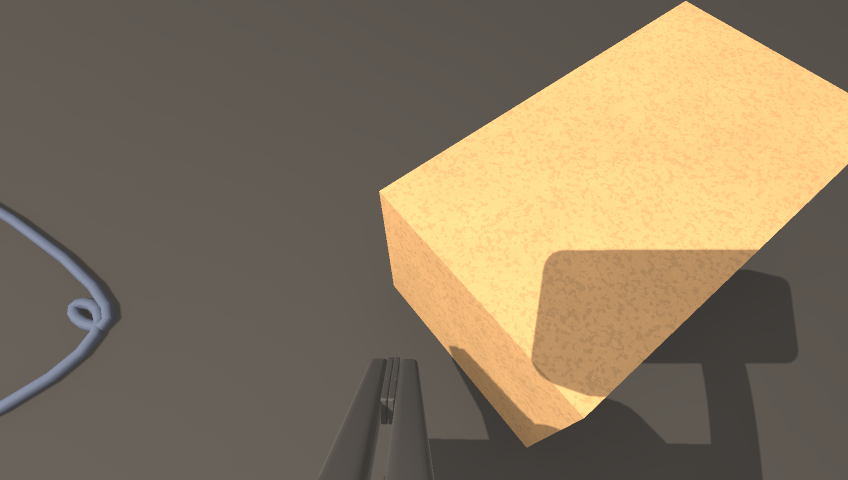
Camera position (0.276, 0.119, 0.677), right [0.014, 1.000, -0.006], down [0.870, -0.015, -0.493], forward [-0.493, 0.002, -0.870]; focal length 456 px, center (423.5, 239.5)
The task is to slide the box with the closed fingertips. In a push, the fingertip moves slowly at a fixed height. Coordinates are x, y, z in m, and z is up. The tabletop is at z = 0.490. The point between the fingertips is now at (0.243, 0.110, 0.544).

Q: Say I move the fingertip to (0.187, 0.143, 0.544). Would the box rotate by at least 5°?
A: Yes

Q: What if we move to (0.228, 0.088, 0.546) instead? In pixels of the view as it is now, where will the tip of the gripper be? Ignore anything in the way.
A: (319, 316)

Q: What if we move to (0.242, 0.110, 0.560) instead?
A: (389, 347)

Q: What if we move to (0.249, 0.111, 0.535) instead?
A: (396, 395)

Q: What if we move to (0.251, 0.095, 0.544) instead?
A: (337, 395)

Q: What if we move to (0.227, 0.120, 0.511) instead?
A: (426, 345)

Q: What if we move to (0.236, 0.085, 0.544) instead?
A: (310, 346)

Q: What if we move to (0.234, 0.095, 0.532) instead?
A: (350, 348)
